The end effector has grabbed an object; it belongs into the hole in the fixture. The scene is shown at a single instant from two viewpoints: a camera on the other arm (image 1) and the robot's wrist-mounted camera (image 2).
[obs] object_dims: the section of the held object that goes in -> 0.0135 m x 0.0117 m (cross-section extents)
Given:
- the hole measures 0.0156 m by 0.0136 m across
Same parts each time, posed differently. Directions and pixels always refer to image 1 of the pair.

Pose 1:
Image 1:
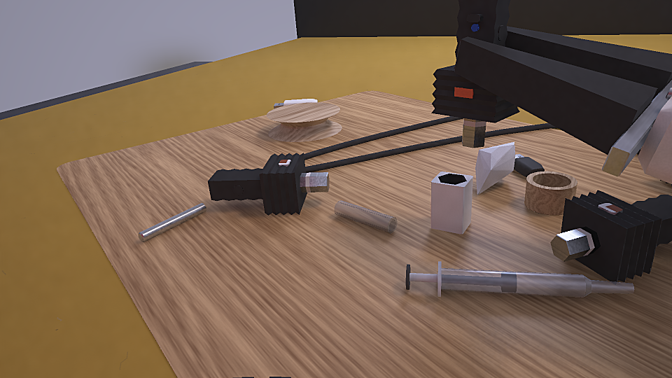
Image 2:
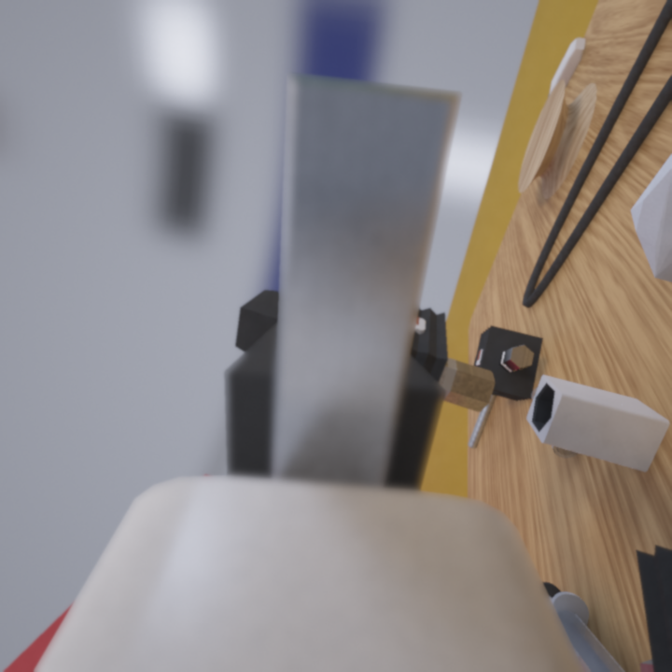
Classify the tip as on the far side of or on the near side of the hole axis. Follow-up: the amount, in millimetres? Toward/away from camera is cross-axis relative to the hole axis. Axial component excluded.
0 mm
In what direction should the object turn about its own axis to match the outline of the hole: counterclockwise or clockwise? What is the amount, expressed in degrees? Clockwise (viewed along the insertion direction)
counterclockwise, 11°
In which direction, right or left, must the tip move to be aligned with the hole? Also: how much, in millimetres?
left, 11 mm
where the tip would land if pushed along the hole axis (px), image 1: (471,179)
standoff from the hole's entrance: 21 mm

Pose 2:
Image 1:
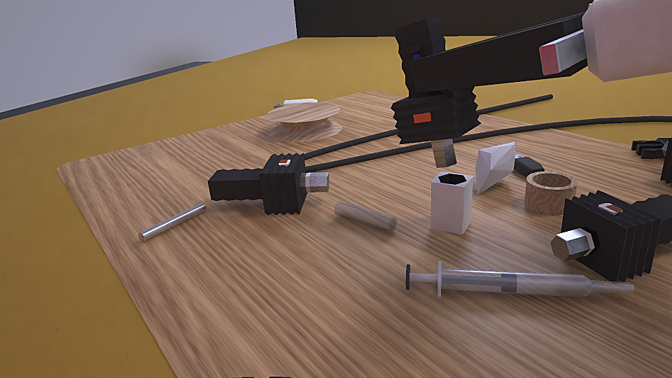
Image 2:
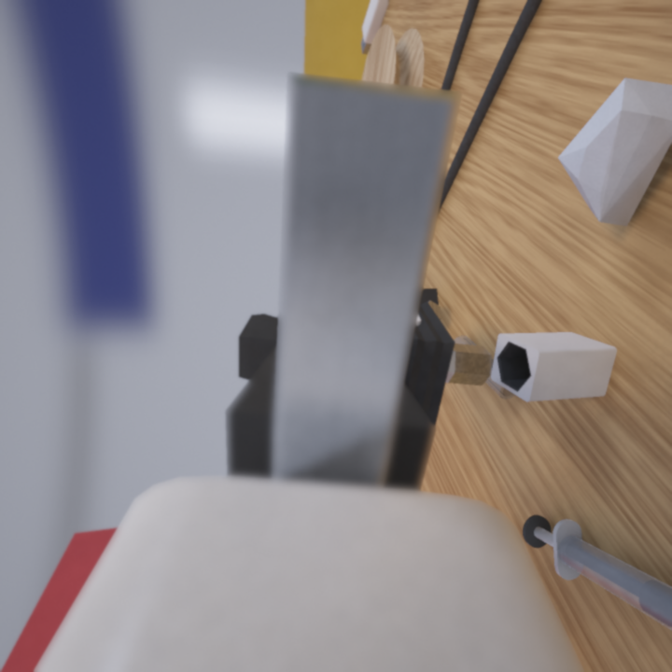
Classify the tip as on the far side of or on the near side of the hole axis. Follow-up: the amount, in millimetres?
0 mm
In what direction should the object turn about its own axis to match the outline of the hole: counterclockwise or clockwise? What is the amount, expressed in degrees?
counterclockwise, 7°
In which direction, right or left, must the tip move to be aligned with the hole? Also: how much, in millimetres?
right, 3 mm
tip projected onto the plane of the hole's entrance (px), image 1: (446,178)
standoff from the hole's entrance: 9 mm

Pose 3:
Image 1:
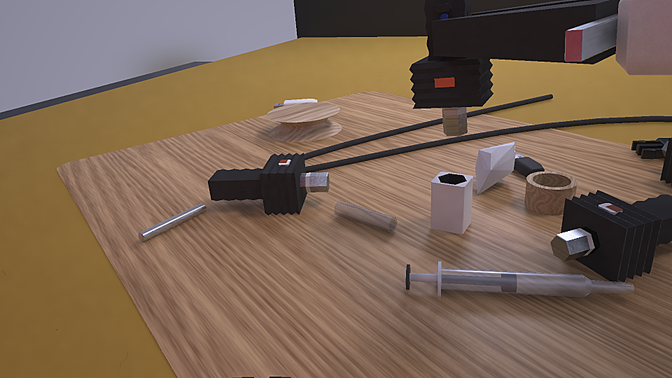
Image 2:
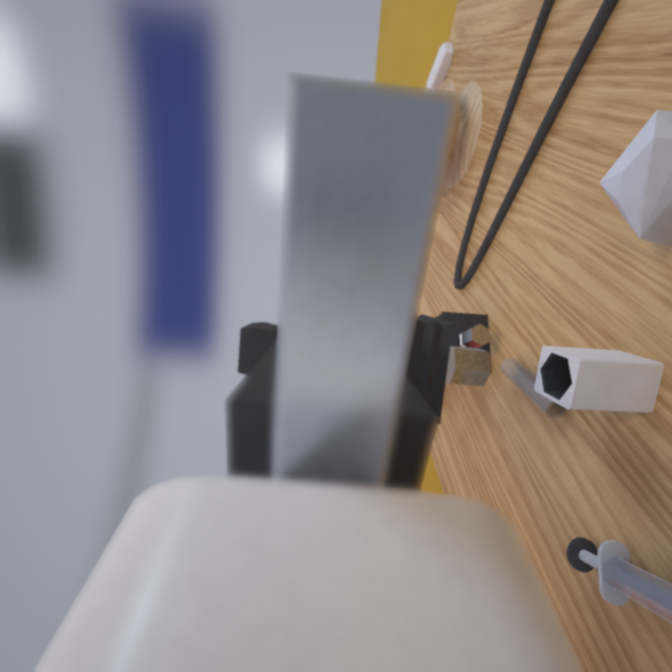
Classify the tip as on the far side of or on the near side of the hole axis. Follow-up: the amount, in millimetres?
far side, 2 mm
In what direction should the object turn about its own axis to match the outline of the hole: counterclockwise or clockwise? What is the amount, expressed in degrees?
clockwise, 4°
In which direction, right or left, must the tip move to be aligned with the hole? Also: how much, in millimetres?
left, 1 mm
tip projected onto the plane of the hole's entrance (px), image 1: (454,177)
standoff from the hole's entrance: 27 mm

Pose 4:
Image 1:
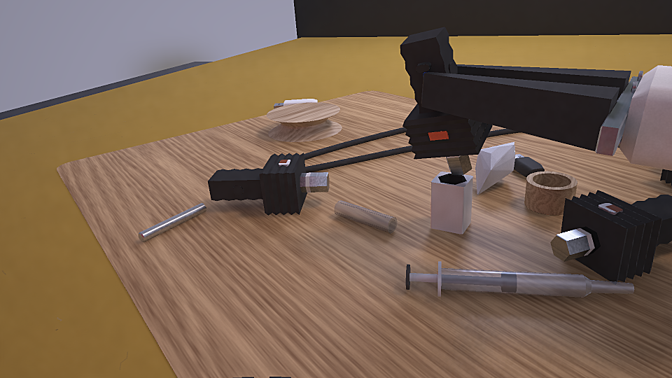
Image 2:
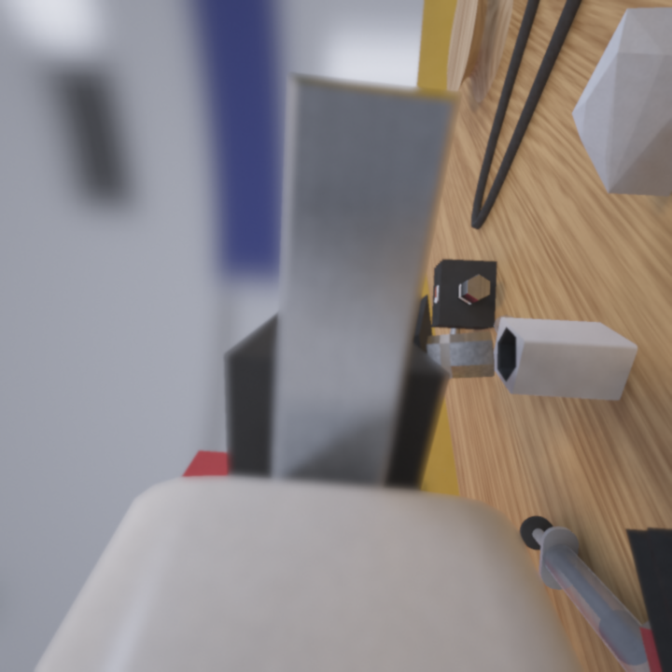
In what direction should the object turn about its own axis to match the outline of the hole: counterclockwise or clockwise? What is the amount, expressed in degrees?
0°
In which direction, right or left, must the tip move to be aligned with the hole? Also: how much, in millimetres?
left, 5 mm
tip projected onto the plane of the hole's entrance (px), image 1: (460,178)
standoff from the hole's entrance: 6 mm

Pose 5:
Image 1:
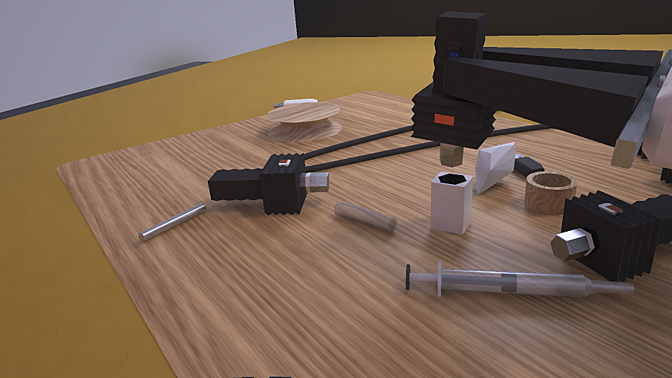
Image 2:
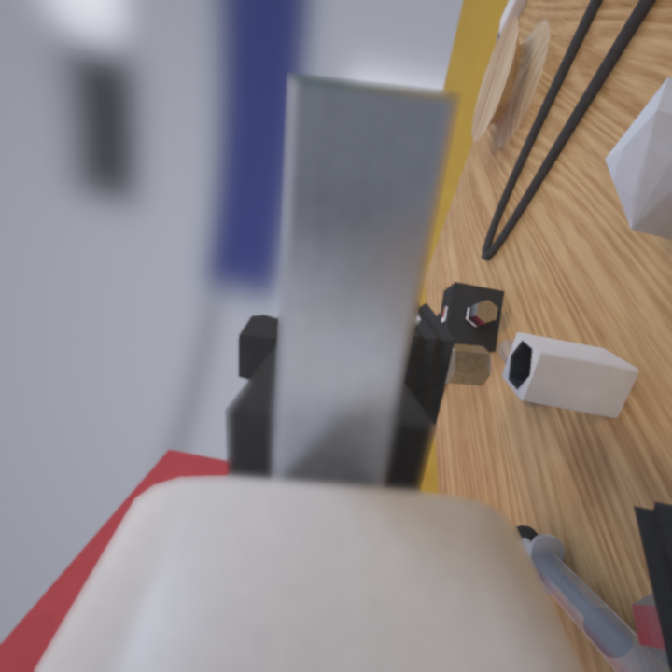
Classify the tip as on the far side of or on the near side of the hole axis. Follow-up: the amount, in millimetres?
near side, 3 mm
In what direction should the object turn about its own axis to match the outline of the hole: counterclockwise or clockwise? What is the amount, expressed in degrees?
counterclockwise, 2°
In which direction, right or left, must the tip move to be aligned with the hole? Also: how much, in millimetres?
right, 1 mm
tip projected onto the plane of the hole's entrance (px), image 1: (450,180)
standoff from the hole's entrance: 11 mm

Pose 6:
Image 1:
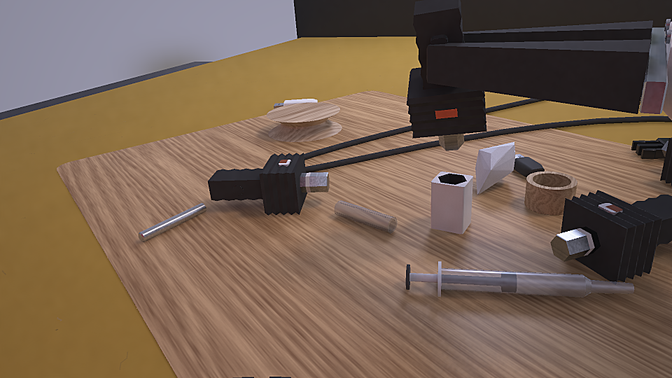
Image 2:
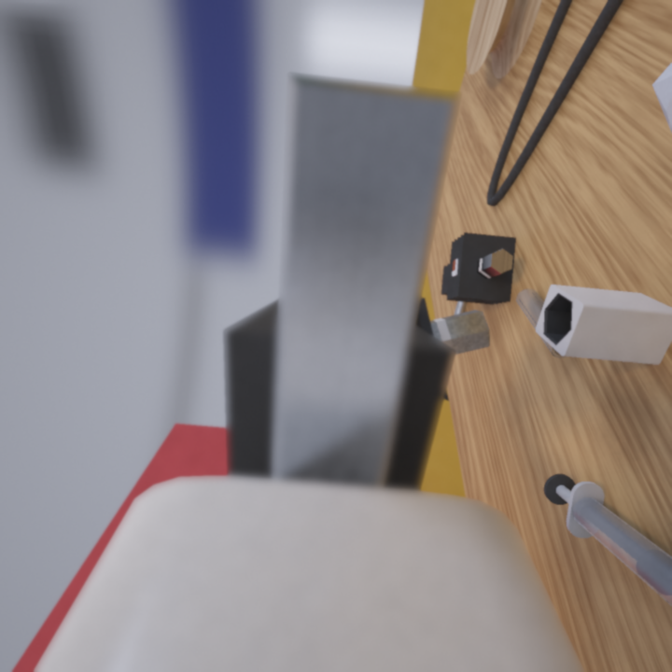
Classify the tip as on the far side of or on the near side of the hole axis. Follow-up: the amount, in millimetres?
near side, 5 mm
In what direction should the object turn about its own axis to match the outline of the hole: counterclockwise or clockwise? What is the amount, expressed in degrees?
clockwise, 18°
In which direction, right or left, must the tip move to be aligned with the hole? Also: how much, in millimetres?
right, 1 mm
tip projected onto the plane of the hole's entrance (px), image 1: (450,182)
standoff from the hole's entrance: 23 mm
